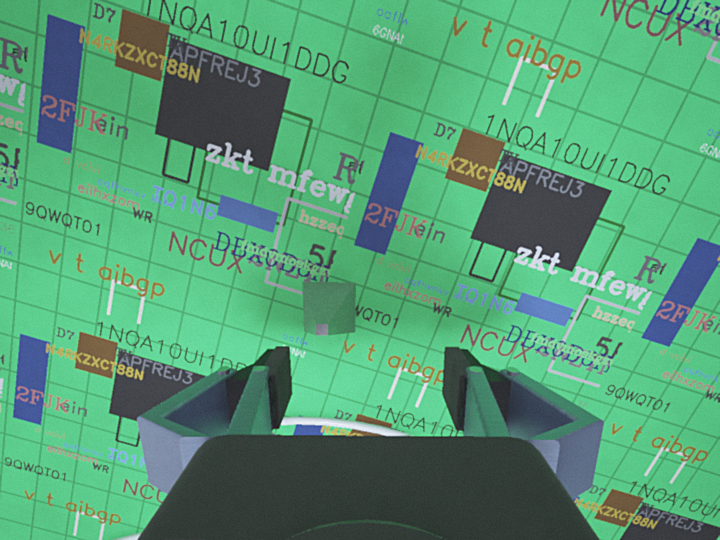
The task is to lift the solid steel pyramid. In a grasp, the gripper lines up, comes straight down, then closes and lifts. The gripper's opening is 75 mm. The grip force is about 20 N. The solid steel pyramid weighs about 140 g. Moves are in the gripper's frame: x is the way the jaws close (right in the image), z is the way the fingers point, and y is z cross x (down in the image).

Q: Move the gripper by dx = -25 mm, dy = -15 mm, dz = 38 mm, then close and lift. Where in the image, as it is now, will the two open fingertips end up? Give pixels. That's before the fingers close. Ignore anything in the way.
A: (262, 314) and (387, 314)

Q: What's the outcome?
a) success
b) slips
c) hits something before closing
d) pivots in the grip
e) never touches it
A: a

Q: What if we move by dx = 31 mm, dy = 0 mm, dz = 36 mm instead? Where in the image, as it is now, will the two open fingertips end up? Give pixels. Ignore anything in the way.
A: (355, 339) and (480, 339)

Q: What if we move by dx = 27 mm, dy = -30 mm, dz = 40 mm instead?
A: (349, 290) and (475, 290)

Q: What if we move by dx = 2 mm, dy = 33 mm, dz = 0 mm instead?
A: (298, 427) and (442, 428)

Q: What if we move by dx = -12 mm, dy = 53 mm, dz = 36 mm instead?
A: (290, 415) and (407, 416)
